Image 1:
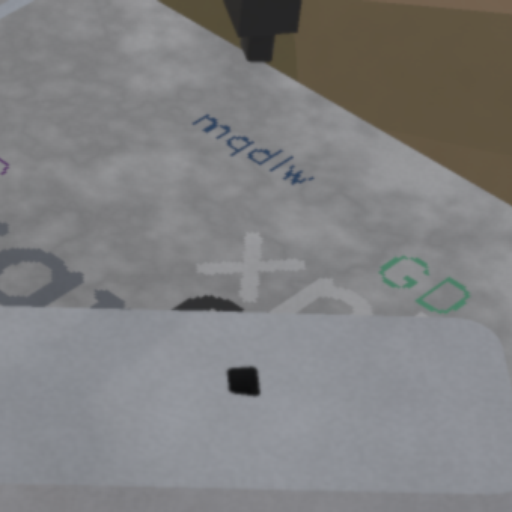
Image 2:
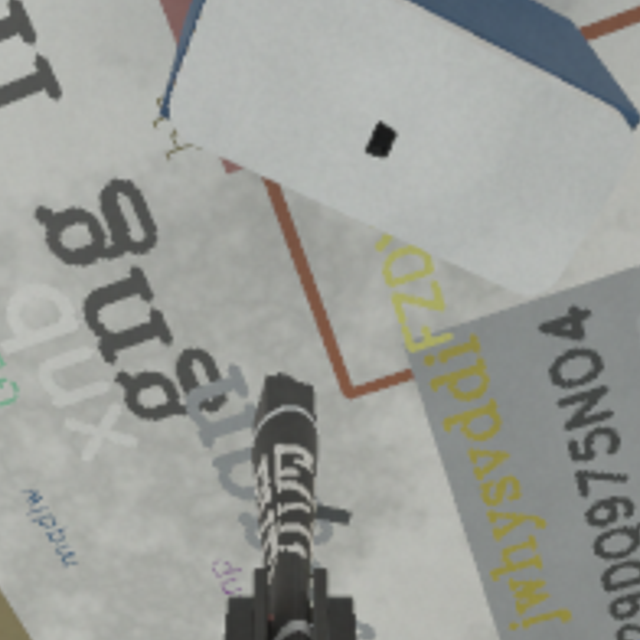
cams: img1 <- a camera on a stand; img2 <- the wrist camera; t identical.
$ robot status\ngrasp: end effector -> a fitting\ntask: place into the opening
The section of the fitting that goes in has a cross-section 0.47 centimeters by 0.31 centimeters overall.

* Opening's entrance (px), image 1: [243, 381]
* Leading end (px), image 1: [255, 52]
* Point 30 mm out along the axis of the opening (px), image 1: [271, 176]
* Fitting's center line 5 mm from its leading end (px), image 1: [259, 17]
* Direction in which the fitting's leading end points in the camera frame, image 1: [-0.04, 0.73, 0.69]
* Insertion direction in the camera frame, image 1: [-0.05, 0.74, 0.67]
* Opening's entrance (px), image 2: [381, 141]
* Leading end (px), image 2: [283, 386]
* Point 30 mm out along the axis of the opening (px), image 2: [394, 212]
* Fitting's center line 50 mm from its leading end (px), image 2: [288, 575]
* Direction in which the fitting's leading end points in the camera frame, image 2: [-0.02, -0.61, 0.79]
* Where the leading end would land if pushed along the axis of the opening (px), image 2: [283, 320]
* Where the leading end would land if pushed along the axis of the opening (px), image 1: [235, 206]
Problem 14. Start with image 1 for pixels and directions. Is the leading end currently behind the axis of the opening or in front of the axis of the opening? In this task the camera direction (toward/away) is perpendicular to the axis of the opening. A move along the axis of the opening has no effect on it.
Behind
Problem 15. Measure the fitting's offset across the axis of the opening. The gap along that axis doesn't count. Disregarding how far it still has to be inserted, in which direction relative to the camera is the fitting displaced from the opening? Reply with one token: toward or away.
away
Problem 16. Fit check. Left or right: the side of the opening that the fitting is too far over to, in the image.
Left
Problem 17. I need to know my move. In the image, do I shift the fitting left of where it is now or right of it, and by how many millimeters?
Right of it, 3.6 mm
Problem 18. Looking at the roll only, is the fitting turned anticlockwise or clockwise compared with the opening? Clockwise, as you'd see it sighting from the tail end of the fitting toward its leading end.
Anticlockwise
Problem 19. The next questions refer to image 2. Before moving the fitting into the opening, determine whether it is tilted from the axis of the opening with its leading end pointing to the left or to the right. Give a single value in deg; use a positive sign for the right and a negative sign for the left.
-1.1
